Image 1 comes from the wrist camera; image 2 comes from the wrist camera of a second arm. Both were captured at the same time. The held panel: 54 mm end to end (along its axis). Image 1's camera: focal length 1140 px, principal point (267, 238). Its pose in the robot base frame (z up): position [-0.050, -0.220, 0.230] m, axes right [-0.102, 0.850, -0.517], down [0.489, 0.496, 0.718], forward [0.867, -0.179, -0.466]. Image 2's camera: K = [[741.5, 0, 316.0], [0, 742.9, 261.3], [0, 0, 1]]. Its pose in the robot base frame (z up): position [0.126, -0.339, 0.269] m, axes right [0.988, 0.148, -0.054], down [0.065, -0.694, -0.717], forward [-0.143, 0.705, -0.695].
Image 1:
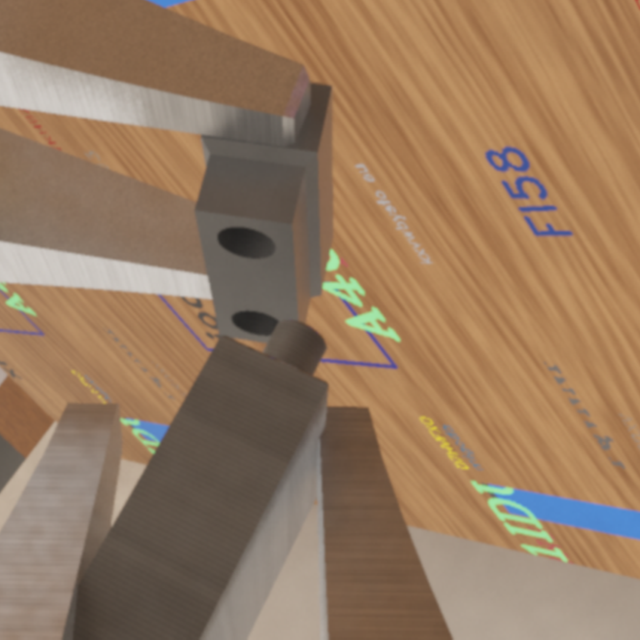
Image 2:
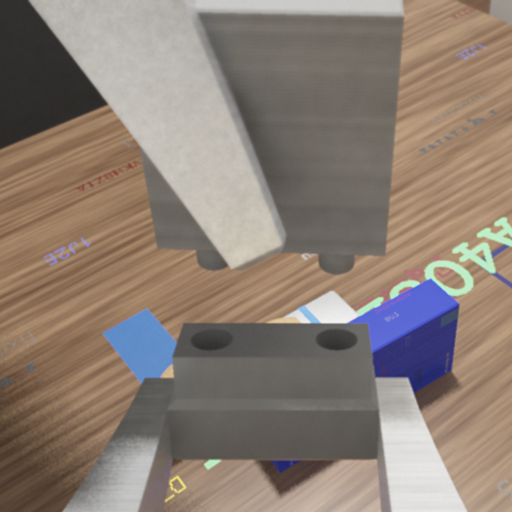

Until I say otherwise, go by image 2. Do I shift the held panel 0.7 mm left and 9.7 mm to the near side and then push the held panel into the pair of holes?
Not yet. Swing the held panel's back end 15° to the far side, pivoting on its tip. Roll it 3° counterclockwise, as seen from its back end. Then make that move, and push it straight in.

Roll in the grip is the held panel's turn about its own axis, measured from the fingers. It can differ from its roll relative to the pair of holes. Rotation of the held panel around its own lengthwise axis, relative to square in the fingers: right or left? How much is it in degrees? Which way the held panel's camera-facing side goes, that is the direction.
0°

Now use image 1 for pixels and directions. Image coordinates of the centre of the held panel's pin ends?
(302, 370)

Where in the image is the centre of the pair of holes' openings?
(252, 285)

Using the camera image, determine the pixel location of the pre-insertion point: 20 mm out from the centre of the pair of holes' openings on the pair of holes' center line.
(222, 411)

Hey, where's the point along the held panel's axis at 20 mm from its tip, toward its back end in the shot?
(236, 495)

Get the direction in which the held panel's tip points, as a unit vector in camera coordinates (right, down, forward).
[0.45, -0.78, 0.44]

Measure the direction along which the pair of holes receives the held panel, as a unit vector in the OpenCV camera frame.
[0.20, -0.84, 0.50]

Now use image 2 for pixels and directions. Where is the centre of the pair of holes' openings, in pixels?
(274, 339)

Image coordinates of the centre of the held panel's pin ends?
(275, 263)

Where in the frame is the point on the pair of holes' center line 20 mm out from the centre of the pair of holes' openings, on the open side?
(271, 244)

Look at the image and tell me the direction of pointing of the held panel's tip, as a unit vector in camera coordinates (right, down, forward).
[0.00, 0.77, 0.64]

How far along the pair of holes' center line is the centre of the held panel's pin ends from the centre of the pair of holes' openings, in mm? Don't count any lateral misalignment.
11.9 mm

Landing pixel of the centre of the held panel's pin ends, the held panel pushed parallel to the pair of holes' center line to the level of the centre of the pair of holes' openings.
(277, 315)

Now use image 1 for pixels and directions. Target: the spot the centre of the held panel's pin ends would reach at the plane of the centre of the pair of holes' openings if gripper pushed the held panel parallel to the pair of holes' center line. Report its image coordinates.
(317, 296)
